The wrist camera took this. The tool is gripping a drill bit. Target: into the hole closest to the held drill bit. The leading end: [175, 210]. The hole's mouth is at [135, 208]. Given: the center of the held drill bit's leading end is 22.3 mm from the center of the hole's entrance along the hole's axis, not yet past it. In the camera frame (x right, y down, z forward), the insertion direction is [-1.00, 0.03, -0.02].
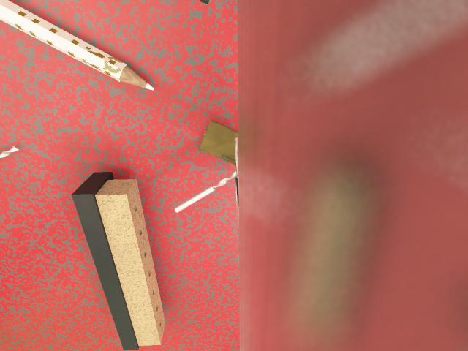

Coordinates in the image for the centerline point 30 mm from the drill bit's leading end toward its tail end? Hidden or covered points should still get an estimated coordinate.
[224, 181]
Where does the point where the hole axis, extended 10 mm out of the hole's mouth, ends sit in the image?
[154, 207]
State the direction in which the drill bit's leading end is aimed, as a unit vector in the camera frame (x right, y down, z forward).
[-0.84, 0.51, 0.19]
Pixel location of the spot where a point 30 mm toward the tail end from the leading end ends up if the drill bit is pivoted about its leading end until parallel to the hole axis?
[233, 208]
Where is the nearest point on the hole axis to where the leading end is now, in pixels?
[177, 206]
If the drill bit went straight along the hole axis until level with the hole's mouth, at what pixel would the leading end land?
[132, 211]
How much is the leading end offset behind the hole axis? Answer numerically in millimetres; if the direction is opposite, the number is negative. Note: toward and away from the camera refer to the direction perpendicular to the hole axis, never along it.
-4.7
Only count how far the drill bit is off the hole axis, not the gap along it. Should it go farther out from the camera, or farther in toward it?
Farther out from the camera, 4.7 mm.
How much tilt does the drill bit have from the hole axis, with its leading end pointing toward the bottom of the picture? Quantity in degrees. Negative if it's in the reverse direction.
27
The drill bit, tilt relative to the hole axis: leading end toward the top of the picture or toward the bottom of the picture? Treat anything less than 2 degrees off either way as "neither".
down
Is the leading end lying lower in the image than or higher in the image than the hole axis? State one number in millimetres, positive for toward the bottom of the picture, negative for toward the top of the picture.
1.9
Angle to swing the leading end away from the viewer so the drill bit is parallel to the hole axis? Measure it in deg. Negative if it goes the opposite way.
-17
